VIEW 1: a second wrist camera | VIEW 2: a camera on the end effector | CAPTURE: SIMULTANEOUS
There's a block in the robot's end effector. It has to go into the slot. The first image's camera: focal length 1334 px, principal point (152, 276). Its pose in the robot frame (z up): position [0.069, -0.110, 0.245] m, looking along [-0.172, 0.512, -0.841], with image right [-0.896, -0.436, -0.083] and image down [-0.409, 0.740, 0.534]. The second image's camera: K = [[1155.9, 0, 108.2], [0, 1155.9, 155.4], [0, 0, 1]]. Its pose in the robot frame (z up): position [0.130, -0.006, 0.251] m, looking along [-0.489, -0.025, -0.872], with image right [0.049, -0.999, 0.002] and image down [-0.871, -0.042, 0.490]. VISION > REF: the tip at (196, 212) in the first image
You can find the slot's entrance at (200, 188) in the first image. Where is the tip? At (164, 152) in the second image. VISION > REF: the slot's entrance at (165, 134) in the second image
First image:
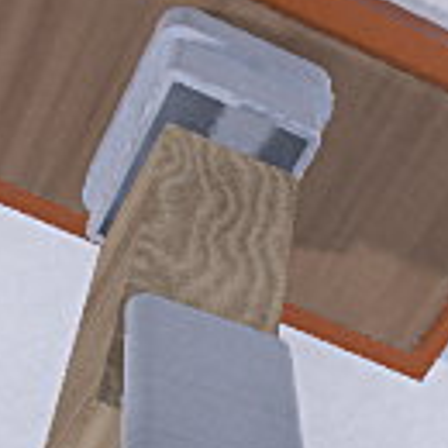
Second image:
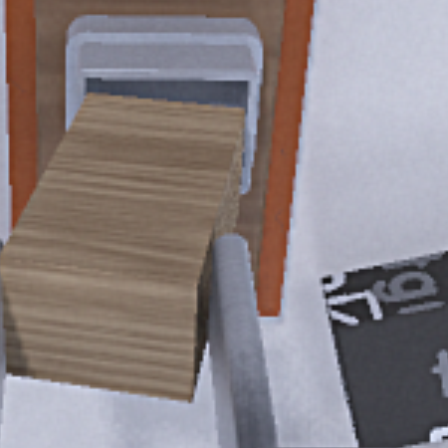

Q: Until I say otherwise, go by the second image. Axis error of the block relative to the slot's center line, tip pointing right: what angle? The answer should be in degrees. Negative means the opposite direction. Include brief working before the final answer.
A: Tip at (164, 152)
50 mm back along its center line: (96, 330)
If it were straight, that would be at (180, 334)
The difference has a component of 83.0 px left
At about 7.43 px/mm, that's 83.0 / 7.43 = 11.2 mm
Its tail end leans asin(11.2 / 50) = 13° that way, so its tip points right
Answer: 13
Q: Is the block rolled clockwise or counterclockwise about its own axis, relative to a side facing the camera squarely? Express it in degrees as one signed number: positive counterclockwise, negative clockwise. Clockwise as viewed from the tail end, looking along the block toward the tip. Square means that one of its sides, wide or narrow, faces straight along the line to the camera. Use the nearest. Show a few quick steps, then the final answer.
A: Across its tip, its midline runs from (88, 144) to (242, 161)
Square to the camera, that would run from (91, 125) to (237, 180)
So it's rolled about 17° counterclockwise
Answer: 17
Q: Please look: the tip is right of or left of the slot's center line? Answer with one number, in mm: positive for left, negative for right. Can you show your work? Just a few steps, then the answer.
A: Tip at (164, 152), slot at (165, 134)
Gap along the axis ≈ 6.5 mm
Pushed straight in, it lands at (162, 134)
Its miss has a component of 2.5 px left
Scale that way ≈ 5.67 px/mm
Offset = 2.5 / 5.67 = 0.4 mm
Answer: 0.4
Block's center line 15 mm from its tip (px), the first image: (180, 285)
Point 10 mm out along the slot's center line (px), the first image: (196, 222)
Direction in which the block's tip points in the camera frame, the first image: [0.16, -0.69, 0.70]
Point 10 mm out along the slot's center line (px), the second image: (167, 162)
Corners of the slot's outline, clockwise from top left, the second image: (85, 78), (250, 80), (240, 188), (84, 186)
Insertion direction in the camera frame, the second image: [0.00, -0.49, 0.87]
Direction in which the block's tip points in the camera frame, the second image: [0.22, -0.48, 0.85]
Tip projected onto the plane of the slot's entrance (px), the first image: (198, 191)
